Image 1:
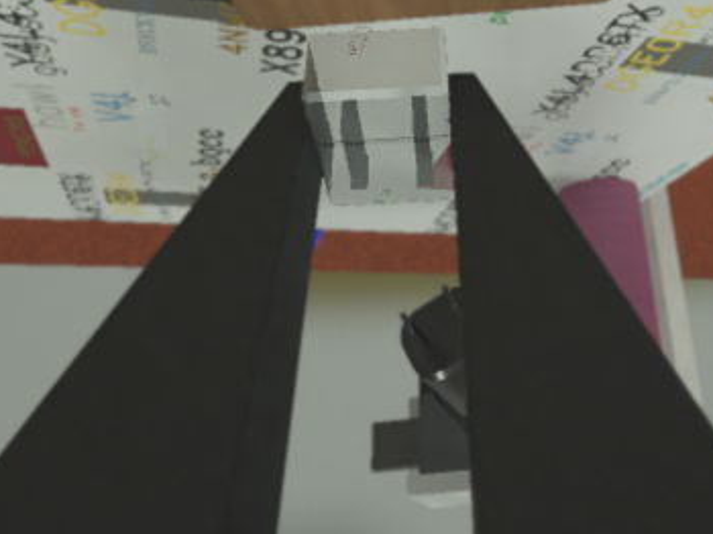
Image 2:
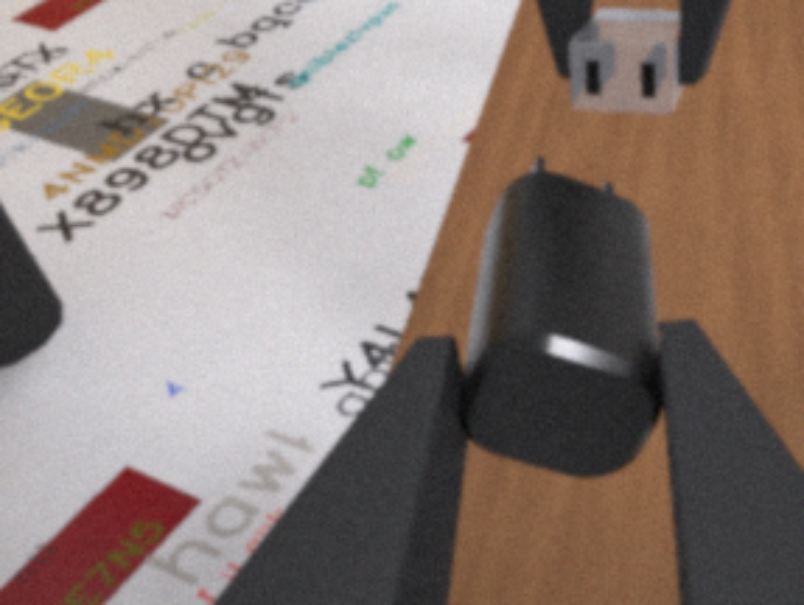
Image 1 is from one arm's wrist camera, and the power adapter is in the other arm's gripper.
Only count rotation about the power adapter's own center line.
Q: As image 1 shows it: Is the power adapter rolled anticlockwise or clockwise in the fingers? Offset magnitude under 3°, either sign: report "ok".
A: anticlockwise
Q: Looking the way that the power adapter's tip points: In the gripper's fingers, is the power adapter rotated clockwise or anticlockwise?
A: clockwise
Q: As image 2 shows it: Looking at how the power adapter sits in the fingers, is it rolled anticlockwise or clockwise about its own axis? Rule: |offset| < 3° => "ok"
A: clockwise
